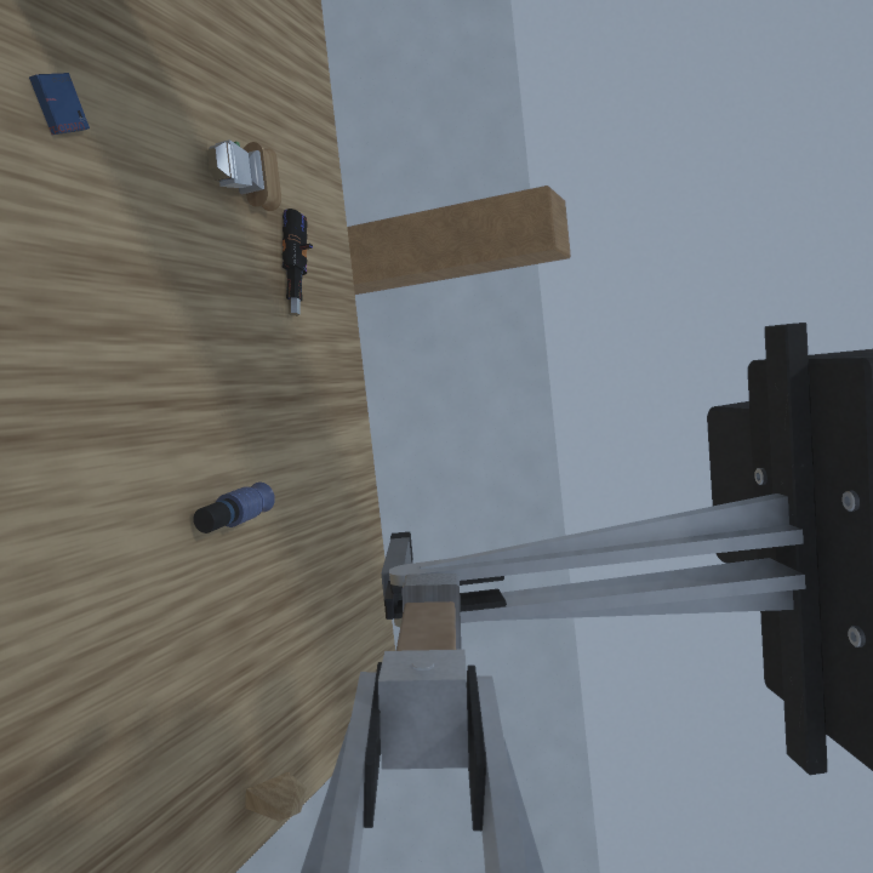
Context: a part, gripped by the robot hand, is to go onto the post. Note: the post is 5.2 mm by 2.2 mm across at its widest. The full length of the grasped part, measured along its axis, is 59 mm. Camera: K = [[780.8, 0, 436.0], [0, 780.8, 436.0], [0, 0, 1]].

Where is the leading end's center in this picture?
(432, 606)
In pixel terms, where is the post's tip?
(389, 609)
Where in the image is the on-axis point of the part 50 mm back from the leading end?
(425, 700)
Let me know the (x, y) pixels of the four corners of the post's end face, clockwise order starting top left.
(386, 601), (390, 601), (392, 617), (387, 618)
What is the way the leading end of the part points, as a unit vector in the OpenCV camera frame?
[0.02, -0.11, 0.99]
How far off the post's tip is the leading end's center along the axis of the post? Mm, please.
8.4 mm
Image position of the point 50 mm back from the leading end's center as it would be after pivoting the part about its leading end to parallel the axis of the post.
(430, 696)
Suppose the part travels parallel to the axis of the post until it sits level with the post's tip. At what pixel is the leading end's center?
(433, 595)
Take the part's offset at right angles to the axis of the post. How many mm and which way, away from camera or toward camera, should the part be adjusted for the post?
4.9 mm away from the camera.
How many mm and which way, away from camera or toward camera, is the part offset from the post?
4.9 mm toward the camera.
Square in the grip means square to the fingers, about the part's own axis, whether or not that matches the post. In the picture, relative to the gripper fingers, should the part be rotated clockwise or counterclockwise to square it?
It should be rotated clockwise.
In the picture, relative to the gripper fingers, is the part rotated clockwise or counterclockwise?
It's rotated counterclockwise.
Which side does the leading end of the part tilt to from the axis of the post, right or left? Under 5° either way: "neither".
neither
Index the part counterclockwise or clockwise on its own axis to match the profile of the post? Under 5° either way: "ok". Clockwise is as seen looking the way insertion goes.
ok
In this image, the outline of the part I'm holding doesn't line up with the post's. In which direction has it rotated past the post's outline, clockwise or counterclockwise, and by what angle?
Clockwise, 4°.
